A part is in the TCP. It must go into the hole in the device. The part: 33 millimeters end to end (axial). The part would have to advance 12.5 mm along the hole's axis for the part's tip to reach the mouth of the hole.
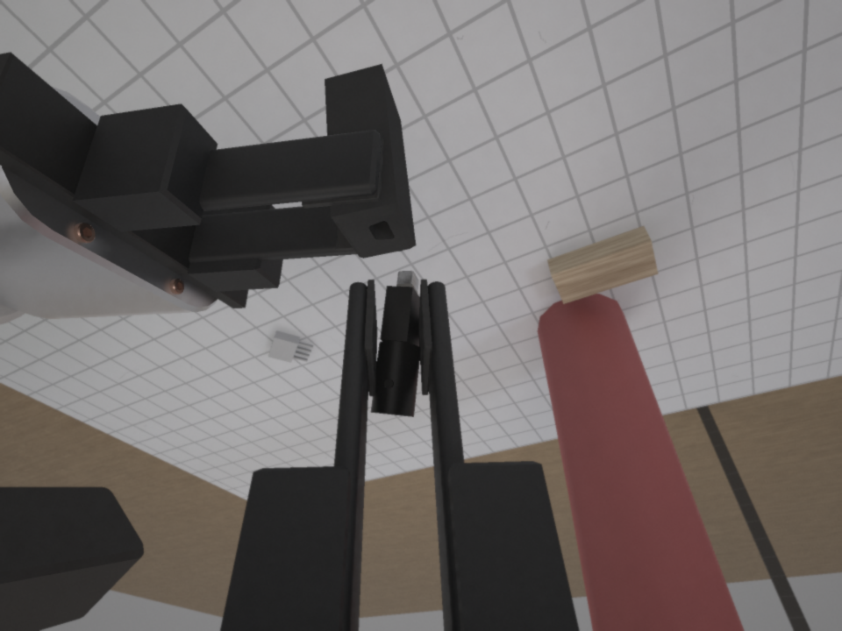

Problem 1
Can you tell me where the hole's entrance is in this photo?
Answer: (381, 231)
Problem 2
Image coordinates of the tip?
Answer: (408, 275)
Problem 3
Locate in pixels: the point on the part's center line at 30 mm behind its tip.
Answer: (394, 400)
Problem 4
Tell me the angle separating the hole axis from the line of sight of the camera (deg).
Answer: 58°
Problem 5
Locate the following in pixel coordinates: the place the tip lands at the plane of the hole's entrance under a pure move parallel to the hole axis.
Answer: (403, 230)
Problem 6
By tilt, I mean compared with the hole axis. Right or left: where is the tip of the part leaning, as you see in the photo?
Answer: right
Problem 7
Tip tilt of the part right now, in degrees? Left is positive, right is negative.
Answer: -12°
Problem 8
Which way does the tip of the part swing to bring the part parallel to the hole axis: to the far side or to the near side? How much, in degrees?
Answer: Far side, 9°
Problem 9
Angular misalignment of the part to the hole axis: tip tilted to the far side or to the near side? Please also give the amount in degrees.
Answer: Near side, 9°
